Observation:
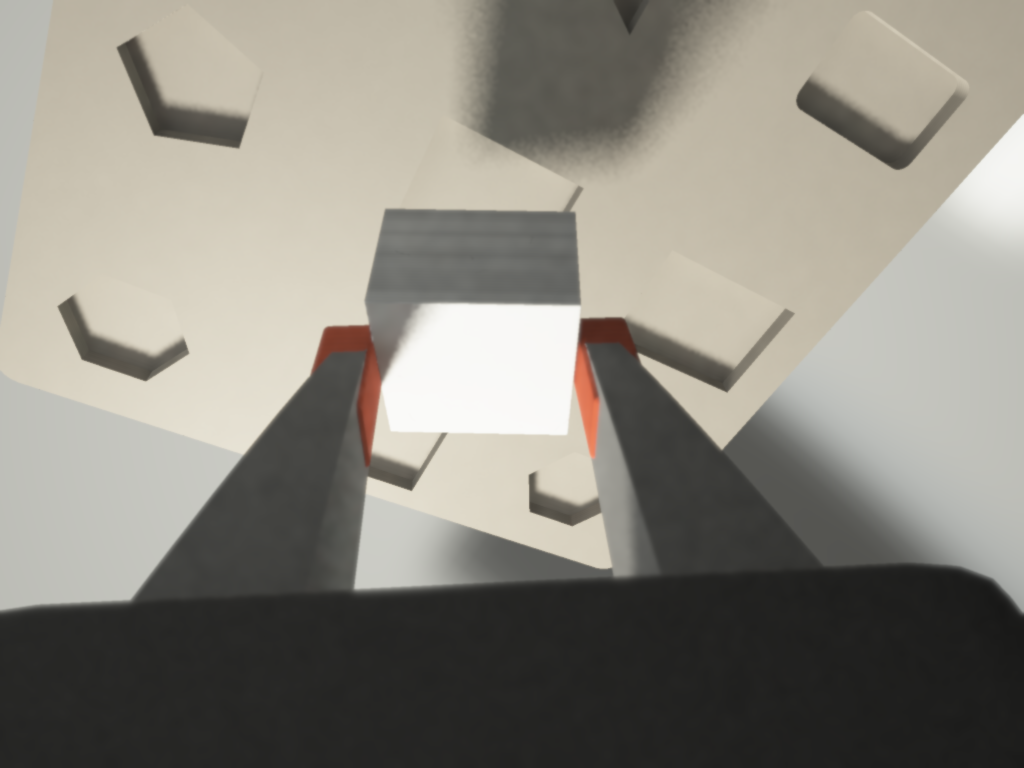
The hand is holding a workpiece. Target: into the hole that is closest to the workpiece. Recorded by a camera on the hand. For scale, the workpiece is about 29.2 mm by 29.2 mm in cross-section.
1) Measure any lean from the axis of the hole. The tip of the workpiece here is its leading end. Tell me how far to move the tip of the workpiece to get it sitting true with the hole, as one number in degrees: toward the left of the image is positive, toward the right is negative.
5°

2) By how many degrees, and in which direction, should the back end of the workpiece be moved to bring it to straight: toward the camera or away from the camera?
14°, toward the camera

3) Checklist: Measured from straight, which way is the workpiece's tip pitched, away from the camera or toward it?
The tip is pitched 14° toward the camera.

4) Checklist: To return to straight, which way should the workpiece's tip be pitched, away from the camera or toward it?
The tip should be pitched 14° away from the camera.

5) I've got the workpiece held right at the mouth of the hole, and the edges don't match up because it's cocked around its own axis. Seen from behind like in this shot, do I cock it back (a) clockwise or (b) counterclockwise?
a

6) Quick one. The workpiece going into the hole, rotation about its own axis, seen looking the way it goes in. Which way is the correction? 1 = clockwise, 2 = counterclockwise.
1

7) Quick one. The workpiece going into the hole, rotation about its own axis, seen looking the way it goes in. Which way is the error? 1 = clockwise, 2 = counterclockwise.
2
